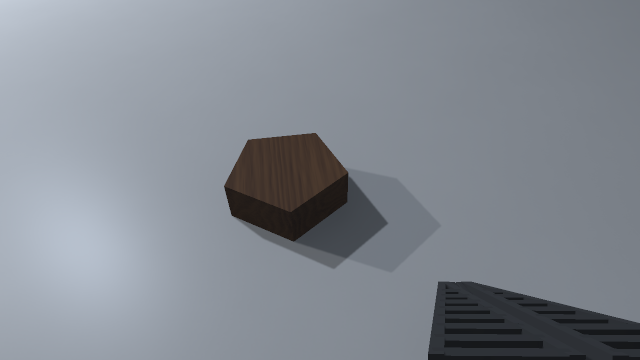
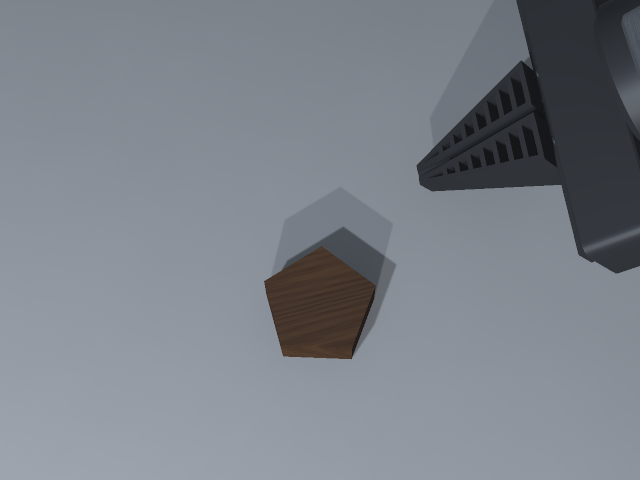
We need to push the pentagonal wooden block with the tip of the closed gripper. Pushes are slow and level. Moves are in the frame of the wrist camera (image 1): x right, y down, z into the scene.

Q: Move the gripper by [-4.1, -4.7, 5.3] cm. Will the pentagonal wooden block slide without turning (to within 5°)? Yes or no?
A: No

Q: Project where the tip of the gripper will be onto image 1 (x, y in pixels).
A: [325, 159]

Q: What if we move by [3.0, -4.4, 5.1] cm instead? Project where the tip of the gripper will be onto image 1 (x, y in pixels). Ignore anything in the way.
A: [483, 166]
